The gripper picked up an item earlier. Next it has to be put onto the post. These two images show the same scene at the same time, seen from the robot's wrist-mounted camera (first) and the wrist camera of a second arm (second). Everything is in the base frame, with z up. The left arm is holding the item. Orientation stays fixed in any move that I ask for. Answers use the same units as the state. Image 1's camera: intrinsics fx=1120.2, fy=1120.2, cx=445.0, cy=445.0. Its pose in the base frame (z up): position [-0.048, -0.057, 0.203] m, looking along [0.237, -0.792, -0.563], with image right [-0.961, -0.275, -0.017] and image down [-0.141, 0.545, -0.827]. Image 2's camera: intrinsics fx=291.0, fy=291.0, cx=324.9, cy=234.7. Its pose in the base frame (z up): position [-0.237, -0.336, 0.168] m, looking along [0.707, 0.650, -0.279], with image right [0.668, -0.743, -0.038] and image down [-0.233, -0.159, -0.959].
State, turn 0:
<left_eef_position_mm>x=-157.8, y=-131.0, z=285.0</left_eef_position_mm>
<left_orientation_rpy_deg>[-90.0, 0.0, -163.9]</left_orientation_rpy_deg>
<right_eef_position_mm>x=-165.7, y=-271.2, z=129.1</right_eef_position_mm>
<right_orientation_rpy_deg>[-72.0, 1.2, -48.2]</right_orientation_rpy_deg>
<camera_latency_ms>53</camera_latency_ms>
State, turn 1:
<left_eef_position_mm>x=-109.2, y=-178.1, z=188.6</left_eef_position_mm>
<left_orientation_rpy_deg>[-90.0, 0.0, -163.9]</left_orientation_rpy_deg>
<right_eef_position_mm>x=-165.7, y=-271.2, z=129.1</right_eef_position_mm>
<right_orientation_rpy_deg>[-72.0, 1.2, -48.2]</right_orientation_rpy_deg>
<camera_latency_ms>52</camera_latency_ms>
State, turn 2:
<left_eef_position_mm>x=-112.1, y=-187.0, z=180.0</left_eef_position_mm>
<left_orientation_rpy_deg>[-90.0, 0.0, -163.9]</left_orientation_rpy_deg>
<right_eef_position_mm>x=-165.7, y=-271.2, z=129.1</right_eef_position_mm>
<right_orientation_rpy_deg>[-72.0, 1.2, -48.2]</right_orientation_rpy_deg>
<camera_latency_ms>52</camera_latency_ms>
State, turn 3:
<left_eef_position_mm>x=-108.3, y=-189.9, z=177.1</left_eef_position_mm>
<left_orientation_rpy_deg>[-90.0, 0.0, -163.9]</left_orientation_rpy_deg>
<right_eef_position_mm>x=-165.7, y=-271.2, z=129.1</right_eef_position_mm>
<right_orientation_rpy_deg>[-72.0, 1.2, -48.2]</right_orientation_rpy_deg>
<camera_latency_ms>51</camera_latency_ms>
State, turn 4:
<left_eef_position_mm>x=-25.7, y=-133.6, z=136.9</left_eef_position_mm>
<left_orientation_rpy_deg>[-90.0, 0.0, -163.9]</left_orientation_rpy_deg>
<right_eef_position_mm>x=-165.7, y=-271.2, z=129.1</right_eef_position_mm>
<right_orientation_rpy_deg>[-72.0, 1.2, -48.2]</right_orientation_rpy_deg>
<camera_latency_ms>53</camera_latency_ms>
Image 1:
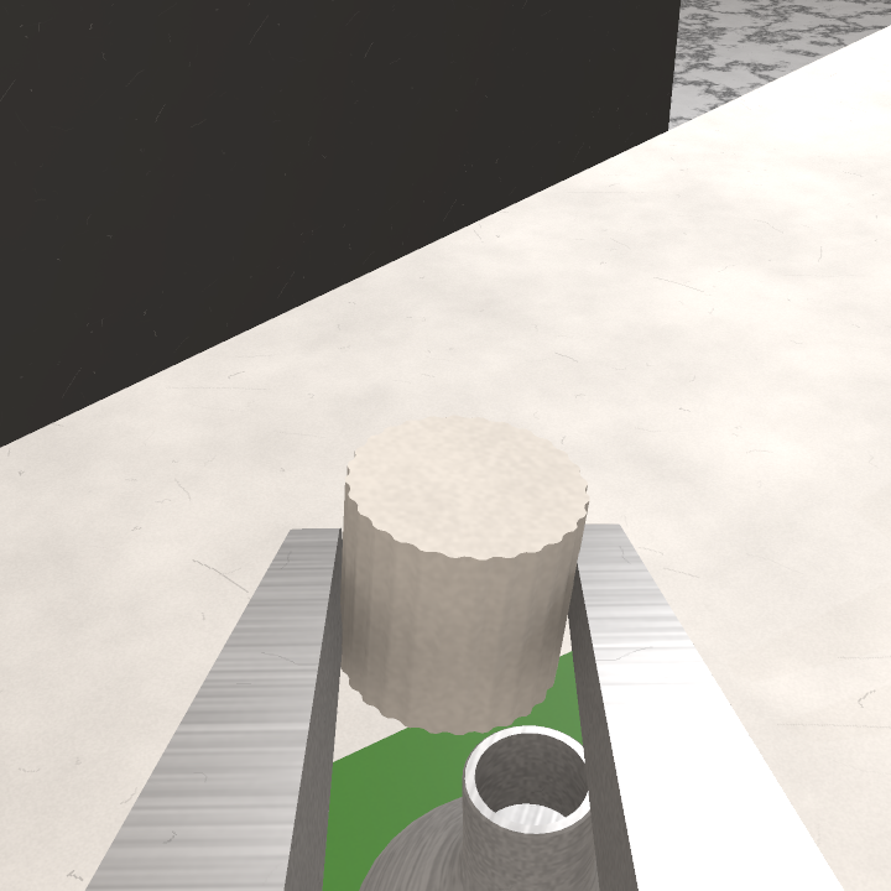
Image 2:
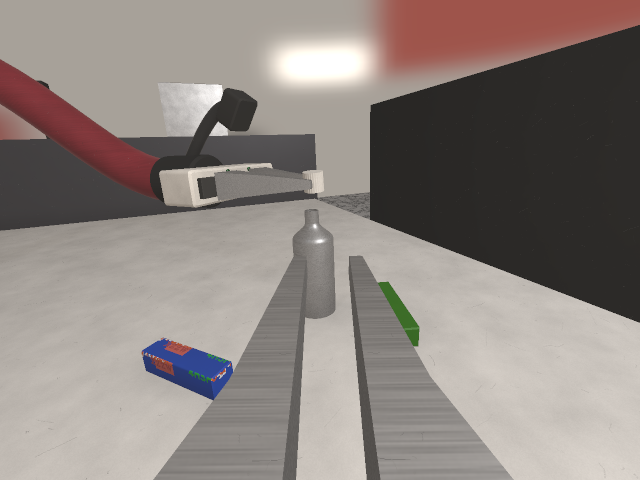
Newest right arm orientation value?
[-72.0, 1.2, -48.2]
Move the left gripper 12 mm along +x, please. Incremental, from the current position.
x=12.0, y=0.0, z=0.0
